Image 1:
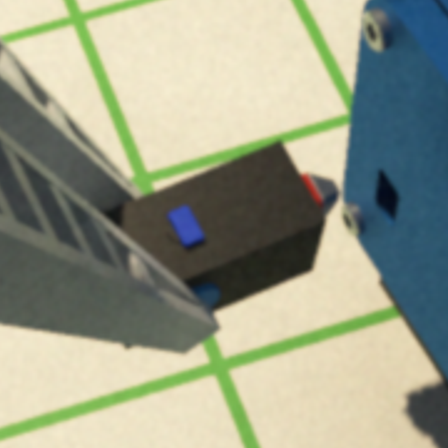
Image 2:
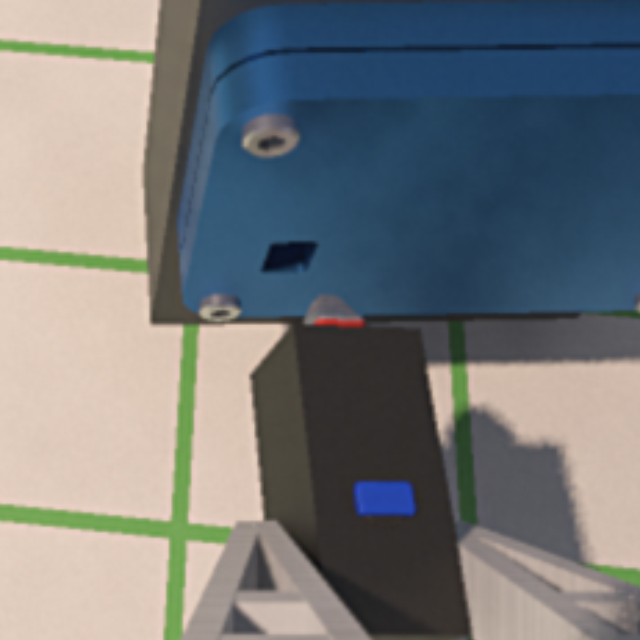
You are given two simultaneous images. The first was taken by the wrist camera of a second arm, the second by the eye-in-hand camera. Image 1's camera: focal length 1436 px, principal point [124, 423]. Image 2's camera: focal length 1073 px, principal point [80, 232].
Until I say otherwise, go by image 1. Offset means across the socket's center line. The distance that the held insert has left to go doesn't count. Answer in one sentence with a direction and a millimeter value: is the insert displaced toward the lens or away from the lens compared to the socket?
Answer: It is displaced 9.1 mm toward the lens.
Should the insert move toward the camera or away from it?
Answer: away
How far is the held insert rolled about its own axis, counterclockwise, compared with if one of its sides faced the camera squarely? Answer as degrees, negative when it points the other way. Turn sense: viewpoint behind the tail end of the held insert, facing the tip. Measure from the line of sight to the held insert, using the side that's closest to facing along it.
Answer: 24
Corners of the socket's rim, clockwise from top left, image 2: [270, 242], [320, 241], [306, 272], [259, 273]
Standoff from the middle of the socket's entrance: 10.6 mm
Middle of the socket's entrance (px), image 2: [289, 257]
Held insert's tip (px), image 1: [335, 191]
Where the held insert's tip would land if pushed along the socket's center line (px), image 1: [397, 165]
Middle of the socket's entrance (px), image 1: [386, 198]
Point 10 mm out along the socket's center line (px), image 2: [297, 329]
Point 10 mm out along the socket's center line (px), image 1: [330, 222]
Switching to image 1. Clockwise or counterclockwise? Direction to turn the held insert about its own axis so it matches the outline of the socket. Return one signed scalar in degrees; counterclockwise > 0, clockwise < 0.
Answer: 8
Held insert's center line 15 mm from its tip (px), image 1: [245, 228]
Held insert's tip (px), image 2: [324, 301]
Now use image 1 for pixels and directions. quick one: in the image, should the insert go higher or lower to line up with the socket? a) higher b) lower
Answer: b
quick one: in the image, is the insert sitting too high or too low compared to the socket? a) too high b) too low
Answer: a
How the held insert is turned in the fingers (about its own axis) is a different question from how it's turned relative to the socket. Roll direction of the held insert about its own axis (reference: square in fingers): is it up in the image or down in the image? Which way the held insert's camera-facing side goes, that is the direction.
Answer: Down
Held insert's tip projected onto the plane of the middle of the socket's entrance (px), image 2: [313, 222]
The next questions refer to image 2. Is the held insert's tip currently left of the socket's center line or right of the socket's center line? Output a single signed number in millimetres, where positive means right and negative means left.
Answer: 3.6
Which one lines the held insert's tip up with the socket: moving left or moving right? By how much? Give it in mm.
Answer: 3.6 mm left
